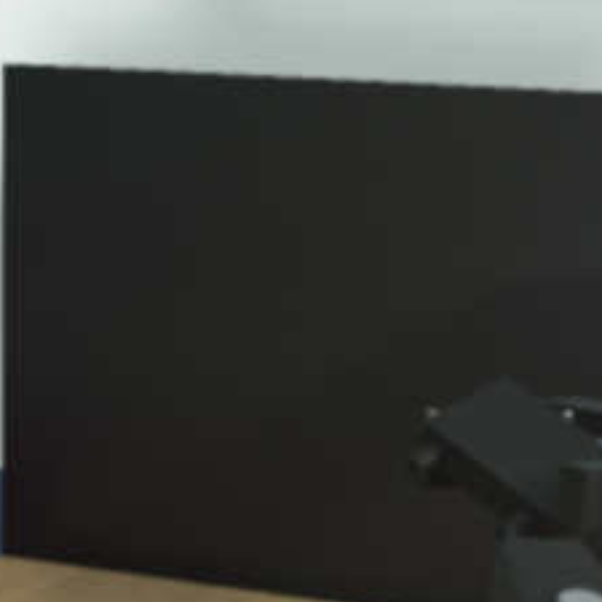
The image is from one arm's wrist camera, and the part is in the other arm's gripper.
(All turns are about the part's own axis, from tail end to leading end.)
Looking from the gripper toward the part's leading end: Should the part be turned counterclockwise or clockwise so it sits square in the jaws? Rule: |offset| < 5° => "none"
clockwise
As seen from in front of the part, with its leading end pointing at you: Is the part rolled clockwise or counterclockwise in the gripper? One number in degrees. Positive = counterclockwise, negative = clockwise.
-26
